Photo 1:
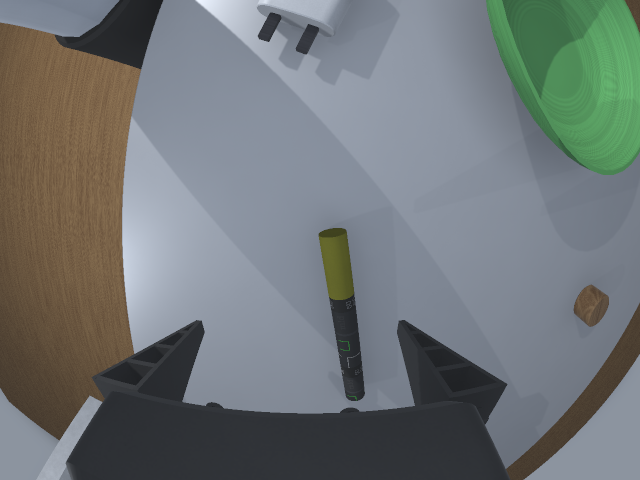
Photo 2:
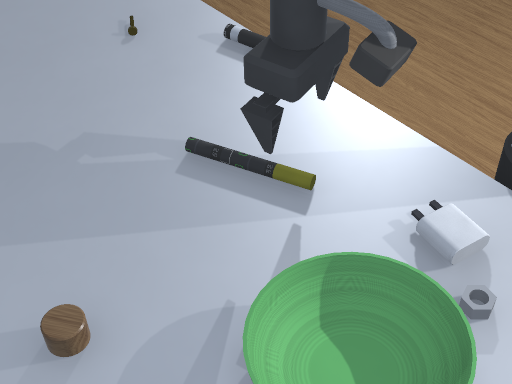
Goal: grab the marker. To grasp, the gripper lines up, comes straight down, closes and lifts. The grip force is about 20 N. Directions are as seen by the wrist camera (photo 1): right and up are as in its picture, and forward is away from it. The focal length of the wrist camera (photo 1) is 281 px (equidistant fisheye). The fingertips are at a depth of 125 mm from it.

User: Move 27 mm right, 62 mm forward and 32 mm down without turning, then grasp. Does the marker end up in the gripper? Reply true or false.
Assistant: true

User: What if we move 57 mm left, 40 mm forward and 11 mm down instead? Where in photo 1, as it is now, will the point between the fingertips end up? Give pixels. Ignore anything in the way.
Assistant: (215, 322)

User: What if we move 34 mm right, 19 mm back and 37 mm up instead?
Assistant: (380, 252)
